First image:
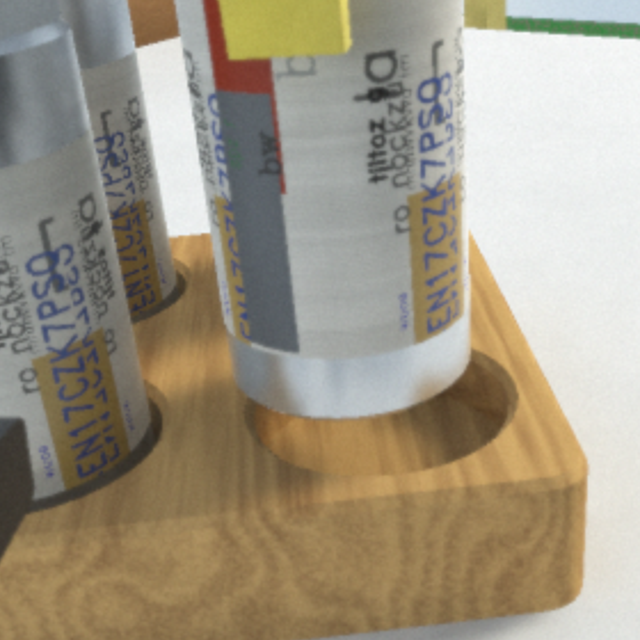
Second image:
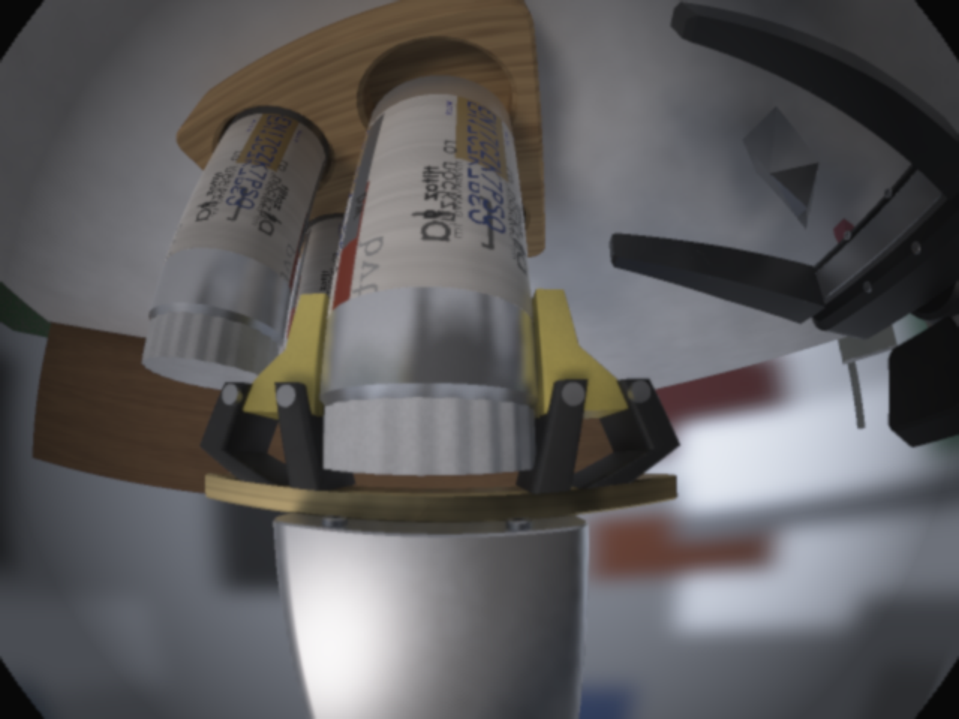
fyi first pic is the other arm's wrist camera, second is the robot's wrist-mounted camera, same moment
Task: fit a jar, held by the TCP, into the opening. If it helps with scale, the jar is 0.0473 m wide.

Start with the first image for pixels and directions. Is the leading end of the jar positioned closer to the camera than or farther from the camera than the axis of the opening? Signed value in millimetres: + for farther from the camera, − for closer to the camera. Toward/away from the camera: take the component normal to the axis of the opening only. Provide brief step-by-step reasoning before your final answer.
The first image: leading end at (351, 363), opening at (380, 397)
The second image: leading end at (440, 130), opening at (436, 106)
Let g be the gap along the axis, d the offset away from the first image's camera, and s the offset to the right in the first image
s ≈ -5.2 mm
In the first image it looks 7.1 mm out along the axis: 0.86 g + 0.51 d + 0.01 s = 7.1
In the second image it looks 2.1 mm across the axis (right is positive): -0.96 d - 0.28 s = 2.1
Solving: g = 8.7 mm, d = -0.7 mm
Final answer: -0.7
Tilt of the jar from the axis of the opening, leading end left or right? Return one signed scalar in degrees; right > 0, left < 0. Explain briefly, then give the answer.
Leading end at (351, 363)
50 mm back along its center line: (329, 114)
If it were straight, that would be at (329, 114)
The difference has a component of 0.0 px right
At about 5.69 px/mm, that's 0.0 / 5.69 = 0.0 mm
Its rear end leans asin(0.0 / 50) = 0° that way
Final answer: 0
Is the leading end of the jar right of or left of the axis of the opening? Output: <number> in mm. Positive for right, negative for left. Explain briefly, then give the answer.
Leading end at (351, 363), opening at (380, 397)
Gap along the axis ≈ 8.7 mm
Pushed straight in, it lands at (354, 400)
Its miss has a component of 25.7 px left
Scale that way ≈ 4.9 px/mm
Offset = 25.7 / 4.9 = 5.2 mm
Final answer: -5.2
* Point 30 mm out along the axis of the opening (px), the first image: (370, 261)
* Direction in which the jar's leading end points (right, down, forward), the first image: [0.07, 0.88, 0.48]
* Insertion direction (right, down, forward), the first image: [0.07, 0.88, 0.48]
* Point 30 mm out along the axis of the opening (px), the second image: (431, 159)
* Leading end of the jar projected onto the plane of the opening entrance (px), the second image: (441, 117)
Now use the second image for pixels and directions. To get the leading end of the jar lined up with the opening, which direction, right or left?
Left
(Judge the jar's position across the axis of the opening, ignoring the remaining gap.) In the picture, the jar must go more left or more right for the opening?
More left
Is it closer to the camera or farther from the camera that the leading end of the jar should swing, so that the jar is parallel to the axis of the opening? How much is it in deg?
0°
